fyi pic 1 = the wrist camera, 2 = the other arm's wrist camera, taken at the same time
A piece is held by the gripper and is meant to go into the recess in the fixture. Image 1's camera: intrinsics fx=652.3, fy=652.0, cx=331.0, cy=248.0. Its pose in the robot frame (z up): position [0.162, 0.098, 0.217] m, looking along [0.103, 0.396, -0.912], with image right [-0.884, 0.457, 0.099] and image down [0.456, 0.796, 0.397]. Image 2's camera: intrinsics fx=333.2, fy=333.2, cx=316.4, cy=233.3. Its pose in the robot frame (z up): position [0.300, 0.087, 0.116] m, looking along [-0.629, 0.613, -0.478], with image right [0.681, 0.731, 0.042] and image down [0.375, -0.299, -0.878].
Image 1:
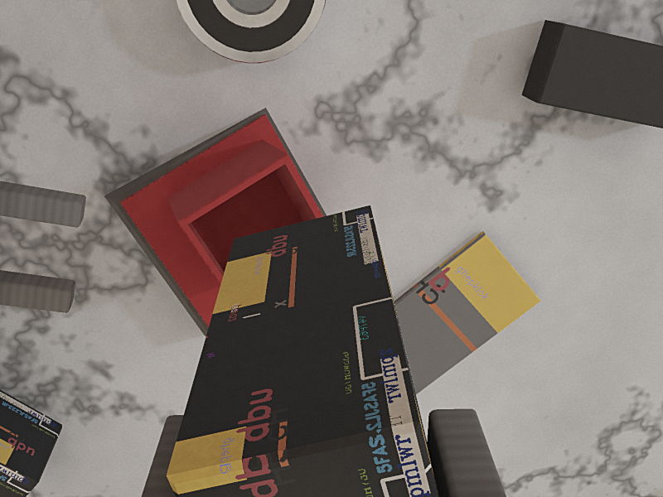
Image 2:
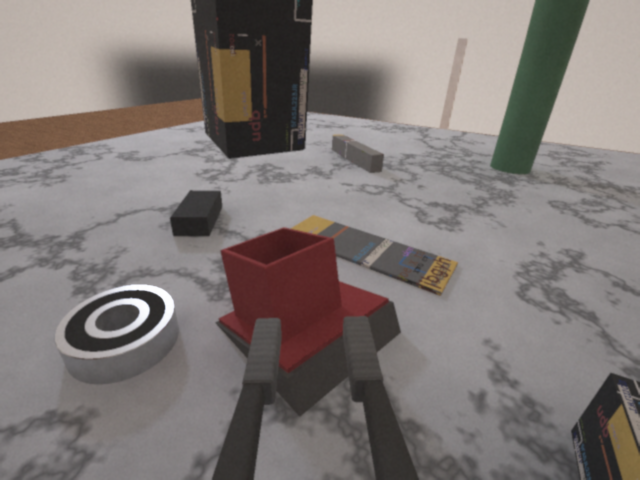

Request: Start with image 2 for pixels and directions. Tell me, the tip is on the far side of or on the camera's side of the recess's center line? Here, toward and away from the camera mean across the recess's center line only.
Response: far side
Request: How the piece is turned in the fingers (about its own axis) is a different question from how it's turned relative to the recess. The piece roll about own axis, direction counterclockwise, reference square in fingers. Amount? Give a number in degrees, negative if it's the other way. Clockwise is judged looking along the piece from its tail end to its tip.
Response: 14
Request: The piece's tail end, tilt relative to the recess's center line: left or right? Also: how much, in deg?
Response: 8° right
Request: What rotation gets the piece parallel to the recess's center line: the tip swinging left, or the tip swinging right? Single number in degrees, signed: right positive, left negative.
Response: 8
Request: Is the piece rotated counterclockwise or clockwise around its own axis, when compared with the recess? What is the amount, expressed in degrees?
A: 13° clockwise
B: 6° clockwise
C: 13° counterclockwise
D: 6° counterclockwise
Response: A
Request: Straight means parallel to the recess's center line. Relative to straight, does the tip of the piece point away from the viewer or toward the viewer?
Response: away
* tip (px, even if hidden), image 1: (319, 281)
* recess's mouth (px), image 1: (265, 239)
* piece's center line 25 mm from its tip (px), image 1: (320, 339)
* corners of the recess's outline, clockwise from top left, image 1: (187, 224), (285, 163), (336, 253), (246, 312)
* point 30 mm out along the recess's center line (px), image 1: (291, 271)
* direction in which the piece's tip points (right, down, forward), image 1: [-0.02, -0.41, 0.91]
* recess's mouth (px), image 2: (276, 244)
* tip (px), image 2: (253, 142)
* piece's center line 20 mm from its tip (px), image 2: (252, 90)
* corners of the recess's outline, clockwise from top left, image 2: (226, 249), (283, 228), (327, 238), (266, 264)
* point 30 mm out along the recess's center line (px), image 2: (264, 176)
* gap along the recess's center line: 43.7 mm
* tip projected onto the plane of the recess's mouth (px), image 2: (271, 242)
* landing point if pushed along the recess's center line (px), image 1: (275, 233)
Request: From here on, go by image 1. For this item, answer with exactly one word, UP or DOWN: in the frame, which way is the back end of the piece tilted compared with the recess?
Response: DOWN
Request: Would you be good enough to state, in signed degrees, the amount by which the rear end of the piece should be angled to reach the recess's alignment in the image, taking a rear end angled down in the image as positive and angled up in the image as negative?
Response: -7°
